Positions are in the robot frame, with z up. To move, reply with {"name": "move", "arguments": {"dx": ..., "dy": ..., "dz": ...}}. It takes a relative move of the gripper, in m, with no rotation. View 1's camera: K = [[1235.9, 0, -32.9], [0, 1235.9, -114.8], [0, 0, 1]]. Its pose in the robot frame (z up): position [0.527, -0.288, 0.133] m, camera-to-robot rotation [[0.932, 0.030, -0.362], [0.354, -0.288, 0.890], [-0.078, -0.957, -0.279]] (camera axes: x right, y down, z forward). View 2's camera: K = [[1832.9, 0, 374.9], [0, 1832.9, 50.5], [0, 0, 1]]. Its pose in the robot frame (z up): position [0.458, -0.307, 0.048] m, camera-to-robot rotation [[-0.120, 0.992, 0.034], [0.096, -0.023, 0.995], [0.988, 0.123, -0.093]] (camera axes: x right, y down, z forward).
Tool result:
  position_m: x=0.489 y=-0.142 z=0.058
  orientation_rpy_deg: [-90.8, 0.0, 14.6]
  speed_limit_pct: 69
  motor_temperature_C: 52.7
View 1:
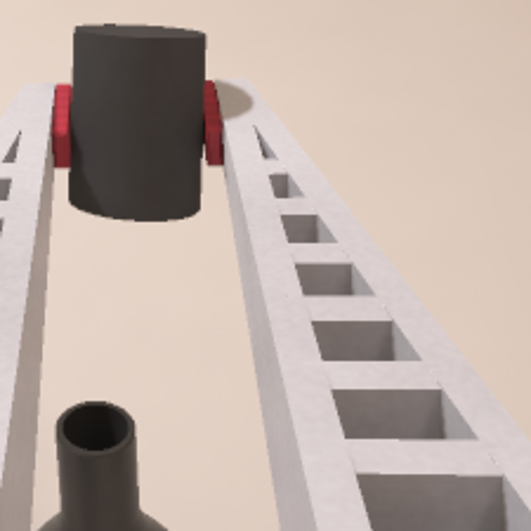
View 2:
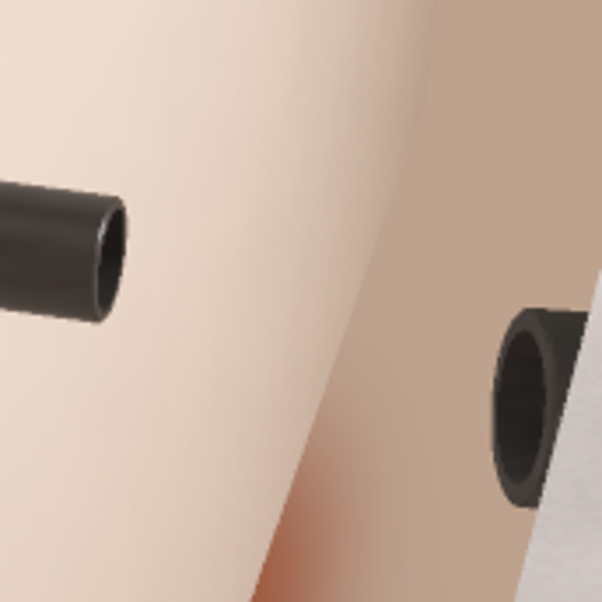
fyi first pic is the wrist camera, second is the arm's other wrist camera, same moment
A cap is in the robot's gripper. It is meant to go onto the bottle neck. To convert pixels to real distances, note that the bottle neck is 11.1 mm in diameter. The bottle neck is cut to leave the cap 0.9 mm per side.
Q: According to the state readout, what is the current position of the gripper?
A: x=0.489 y=-0.142 z=0.058
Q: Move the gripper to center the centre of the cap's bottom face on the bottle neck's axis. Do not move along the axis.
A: {"name": "move", "arguments": {"dx": -0.007, "dy": 0.002, "dz": 0.000}}
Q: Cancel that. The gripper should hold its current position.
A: {"name": "move", "arguments": {"dx": 0.000, "dy": 0.000, "dz": 0.000}}
